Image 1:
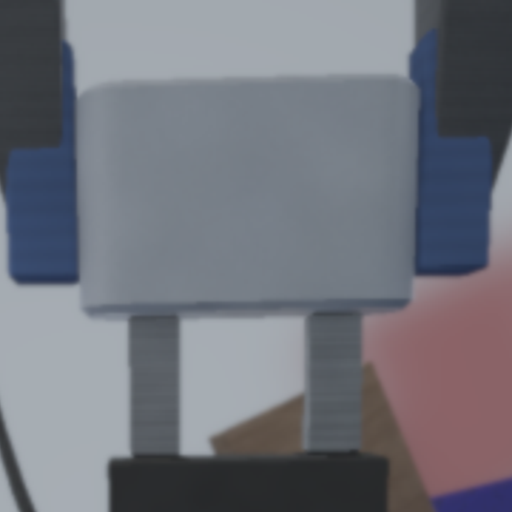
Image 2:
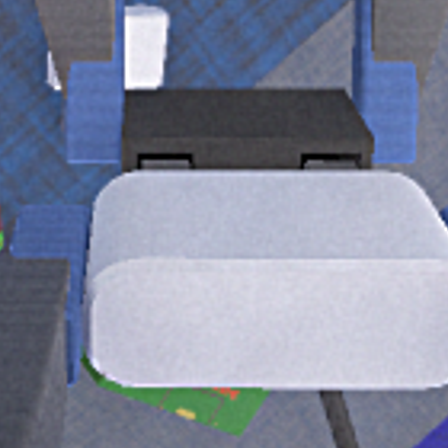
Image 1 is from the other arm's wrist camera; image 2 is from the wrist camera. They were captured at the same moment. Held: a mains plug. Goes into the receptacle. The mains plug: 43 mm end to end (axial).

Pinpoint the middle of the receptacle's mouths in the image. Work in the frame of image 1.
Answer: (243, 456)
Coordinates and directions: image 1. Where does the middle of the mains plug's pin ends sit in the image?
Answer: (243, 455)
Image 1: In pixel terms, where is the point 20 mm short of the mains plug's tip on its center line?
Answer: (243, 290)
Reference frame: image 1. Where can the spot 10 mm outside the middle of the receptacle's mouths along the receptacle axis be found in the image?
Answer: (243, 375)
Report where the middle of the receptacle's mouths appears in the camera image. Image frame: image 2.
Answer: (246, 172)
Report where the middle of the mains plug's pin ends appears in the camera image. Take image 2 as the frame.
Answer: (246, 173)
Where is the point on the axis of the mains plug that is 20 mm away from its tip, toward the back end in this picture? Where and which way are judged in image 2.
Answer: (261, 234)
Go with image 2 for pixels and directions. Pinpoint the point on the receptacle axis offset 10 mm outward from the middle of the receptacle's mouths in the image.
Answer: (253, 201)
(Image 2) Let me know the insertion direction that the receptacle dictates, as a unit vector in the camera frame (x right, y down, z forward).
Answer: [0.02, -0.38, 0.93]
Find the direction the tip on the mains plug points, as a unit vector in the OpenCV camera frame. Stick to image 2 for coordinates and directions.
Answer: [0.02, -0.38, 0.93]
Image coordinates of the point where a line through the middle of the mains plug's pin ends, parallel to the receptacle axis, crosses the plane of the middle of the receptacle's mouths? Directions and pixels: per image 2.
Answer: (246, 172)
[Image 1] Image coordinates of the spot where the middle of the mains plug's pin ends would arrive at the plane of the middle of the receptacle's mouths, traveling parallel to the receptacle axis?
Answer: (243, 456)
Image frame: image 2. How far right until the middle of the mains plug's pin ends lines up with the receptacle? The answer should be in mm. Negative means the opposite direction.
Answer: 0.0
